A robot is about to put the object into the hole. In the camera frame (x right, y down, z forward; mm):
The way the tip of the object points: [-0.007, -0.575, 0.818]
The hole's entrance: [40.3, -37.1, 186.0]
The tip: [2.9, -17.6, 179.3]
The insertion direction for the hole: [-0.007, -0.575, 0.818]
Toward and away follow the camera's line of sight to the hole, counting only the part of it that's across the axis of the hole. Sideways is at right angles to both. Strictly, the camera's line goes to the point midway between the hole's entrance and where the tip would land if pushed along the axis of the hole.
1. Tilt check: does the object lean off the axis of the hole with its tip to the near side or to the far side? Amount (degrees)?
0 degrees
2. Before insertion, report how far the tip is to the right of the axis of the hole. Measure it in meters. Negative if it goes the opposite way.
-0.0394
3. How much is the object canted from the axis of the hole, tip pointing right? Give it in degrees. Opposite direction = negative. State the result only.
0
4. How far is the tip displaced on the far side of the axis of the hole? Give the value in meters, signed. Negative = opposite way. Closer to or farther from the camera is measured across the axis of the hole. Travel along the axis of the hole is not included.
0.0017
